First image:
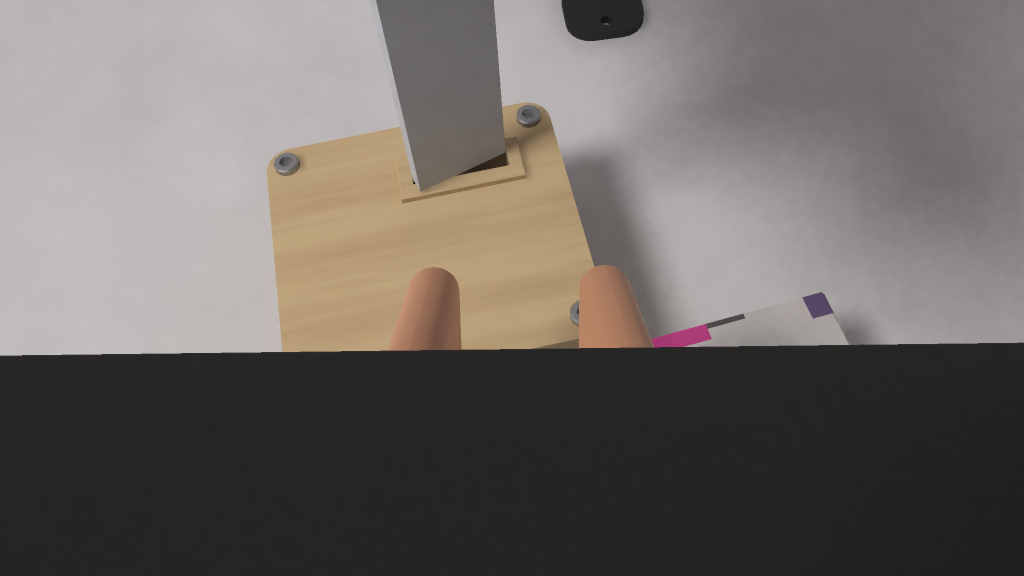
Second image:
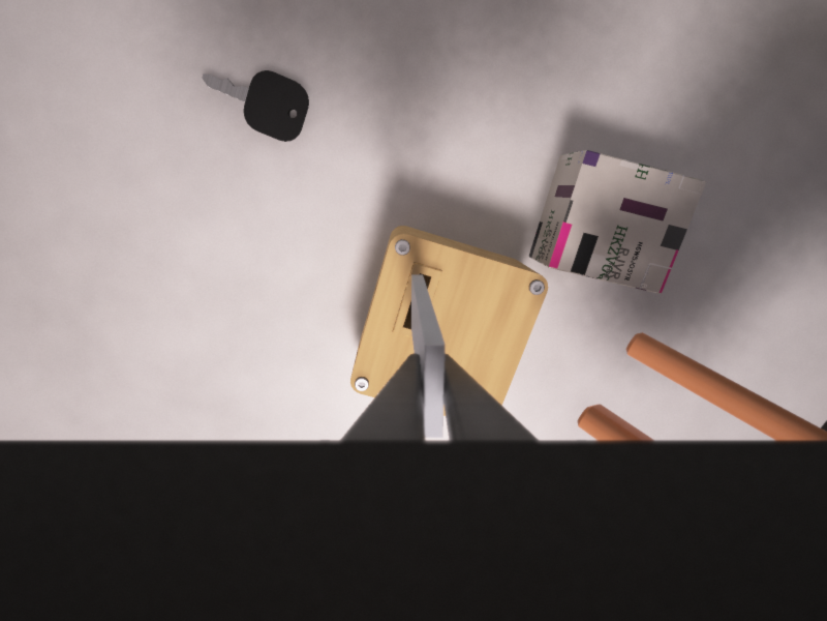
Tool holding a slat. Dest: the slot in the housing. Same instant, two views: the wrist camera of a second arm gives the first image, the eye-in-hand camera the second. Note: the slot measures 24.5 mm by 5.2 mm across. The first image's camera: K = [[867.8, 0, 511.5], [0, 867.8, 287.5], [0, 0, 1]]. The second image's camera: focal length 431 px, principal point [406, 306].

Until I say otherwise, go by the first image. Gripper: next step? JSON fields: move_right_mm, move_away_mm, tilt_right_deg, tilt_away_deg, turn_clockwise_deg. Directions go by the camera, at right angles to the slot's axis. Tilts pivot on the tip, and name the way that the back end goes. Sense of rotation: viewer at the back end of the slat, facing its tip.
{"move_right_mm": 0.1, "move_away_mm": 0.0, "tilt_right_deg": -1, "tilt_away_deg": 0, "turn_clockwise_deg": 17}
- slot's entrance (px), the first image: [459, 166]
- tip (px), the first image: [459, 165]
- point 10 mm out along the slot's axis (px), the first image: [455, 141]
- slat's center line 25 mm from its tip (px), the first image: [448, 99]
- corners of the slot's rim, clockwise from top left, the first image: [410, 167], [505, 148], [509, 165], [413, 184]
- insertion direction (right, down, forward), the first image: [0.05, 0.48, 0.88]
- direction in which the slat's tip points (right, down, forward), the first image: [0.04, 0.48, 0.88]
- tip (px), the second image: [416, 302]
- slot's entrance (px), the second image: [417, 302]
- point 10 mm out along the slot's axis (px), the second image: [418, 309]
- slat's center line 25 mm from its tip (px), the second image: [420, 320]
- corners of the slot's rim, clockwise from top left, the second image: [419, 273], [431, 276], [414, 330], [402, 327]
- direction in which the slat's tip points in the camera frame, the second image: [-0.03, -0.26, 0.97]
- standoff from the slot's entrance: 0.3 mm
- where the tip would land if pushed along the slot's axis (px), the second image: [416, 302]
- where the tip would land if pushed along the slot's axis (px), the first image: [459, 166]
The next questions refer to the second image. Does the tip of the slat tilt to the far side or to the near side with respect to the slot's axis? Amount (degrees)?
1° to the far side
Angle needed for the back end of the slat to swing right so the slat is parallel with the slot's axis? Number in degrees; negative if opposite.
0
